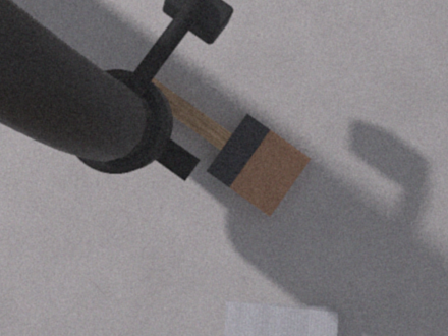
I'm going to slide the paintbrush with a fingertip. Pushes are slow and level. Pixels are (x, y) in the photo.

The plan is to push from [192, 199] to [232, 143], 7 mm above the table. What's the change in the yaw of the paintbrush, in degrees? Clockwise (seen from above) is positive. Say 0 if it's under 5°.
0
